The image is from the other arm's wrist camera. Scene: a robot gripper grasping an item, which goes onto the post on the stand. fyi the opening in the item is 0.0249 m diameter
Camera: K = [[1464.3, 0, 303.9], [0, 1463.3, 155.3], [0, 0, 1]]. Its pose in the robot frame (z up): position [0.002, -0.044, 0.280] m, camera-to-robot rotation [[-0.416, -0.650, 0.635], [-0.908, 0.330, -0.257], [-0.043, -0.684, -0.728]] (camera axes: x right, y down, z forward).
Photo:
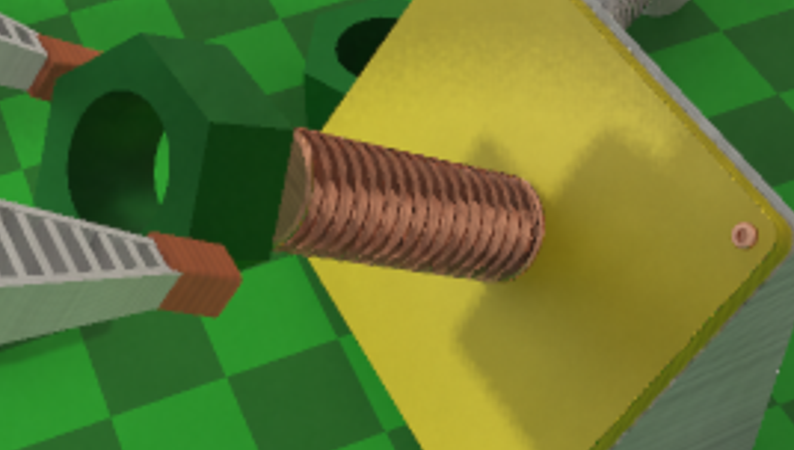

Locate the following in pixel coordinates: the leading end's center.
x=203, y=170
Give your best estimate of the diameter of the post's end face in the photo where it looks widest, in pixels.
119 px
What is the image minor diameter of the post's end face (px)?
75 px
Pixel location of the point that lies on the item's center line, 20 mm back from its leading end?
x=118, y=165
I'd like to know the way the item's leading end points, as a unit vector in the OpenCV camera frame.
[0.65, 0.05, 0.76]
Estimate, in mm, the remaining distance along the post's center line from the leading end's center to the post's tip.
15.5 mm
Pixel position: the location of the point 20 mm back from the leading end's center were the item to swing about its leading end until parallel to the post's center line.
x=108, y=152
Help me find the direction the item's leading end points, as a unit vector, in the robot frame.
[0.18, -0.77, -0.61]
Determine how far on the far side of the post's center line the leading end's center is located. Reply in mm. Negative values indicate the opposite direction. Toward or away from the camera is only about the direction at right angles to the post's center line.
-1.2
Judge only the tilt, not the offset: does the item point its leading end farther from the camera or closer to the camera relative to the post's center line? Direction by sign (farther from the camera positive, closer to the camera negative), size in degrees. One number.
+9.0
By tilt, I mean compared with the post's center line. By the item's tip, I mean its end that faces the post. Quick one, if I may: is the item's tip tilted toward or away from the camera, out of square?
Away
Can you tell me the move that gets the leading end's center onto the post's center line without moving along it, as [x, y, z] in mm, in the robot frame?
[0.6, 0.7, -0.9]
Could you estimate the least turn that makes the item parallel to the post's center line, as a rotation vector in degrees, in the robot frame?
[-1, 6, -8]
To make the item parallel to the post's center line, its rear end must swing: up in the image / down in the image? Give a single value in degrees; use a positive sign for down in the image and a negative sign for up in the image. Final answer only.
-5.1
